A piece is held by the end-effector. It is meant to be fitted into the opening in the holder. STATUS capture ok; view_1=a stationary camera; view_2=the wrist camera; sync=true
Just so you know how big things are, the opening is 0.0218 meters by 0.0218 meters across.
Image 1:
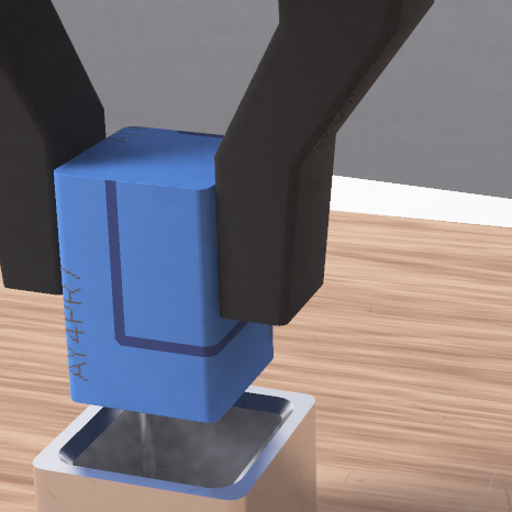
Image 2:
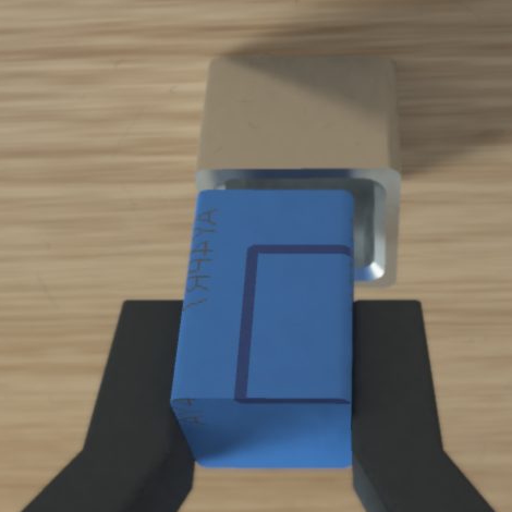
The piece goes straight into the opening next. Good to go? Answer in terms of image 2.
No. Move the piece 3.4 mm to the right and 4.8 mm further from the camera. Then guide it straight in.

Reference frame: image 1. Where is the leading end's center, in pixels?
(175, 377)

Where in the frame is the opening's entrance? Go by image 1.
(179, 429)

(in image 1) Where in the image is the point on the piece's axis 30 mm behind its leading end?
(164, 166)

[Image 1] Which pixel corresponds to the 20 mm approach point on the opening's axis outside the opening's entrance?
(173, 290)

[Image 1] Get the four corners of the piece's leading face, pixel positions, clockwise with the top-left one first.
(66, 401), (138, 335), (277, 354), (216, 424)

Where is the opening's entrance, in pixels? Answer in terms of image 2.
(303, 234)

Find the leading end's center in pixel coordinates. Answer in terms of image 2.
(280, 238)

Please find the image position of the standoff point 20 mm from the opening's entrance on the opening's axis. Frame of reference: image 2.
(298, 346)

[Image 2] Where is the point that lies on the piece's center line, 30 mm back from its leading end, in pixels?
(268, 426)

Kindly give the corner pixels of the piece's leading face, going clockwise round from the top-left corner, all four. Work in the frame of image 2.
(195, 189), (353, 189), (354, 281), (219, 280)

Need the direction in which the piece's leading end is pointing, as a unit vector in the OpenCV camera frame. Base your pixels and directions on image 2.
[0.00, -0.87, 0.49]

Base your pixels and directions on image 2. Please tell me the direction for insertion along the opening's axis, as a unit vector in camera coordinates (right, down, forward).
[0.00, -0.87, 0.49]

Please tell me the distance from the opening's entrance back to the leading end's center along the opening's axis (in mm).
4.8 mm

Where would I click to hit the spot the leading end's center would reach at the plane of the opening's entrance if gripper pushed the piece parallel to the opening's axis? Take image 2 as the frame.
(282, 212)

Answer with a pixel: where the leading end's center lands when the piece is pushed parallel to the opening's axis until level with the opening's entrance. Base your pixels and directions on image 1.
(176, 408)

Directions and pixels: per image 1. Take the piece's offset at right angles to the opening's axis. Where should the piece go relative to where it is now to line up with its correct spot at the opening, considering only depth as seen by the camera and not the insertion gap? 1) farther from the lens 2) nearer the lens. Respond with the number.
2
